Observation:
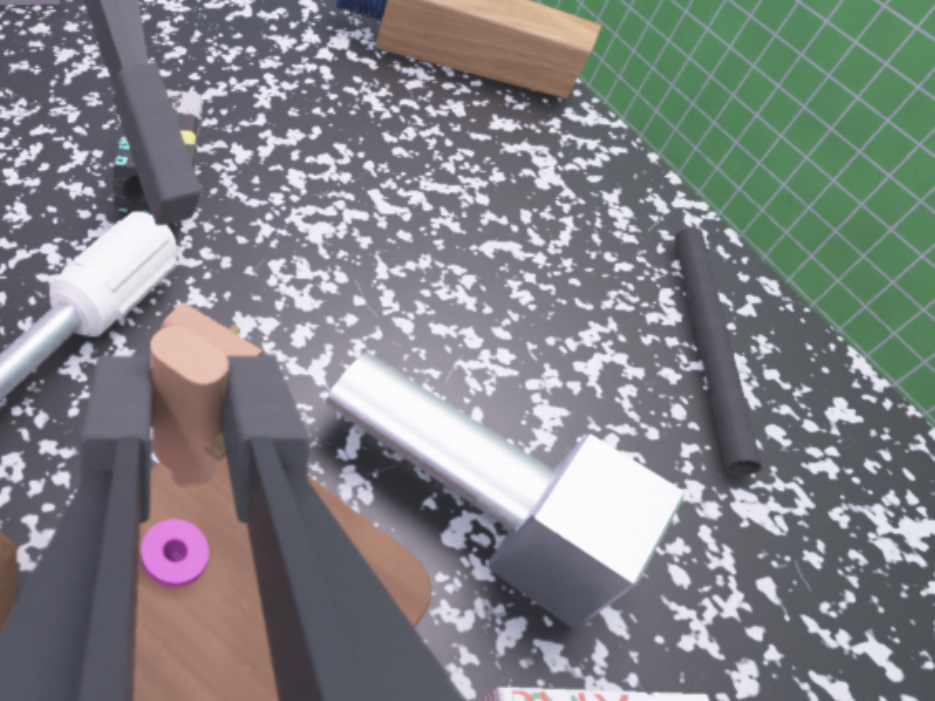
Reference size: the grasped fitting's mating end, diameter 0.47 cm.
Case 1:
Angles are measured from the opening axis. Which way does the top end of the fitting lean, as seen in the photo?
Left
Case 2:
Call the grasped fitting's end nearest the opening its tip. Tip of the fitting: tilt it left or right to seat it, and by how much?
Left by 2.4°
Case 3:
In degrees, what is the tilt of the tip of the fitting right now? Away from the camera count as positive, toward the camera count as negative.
-1.9°
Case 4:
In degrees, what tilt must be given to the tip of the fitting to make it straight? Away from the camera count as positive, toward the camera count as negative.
+1.9°
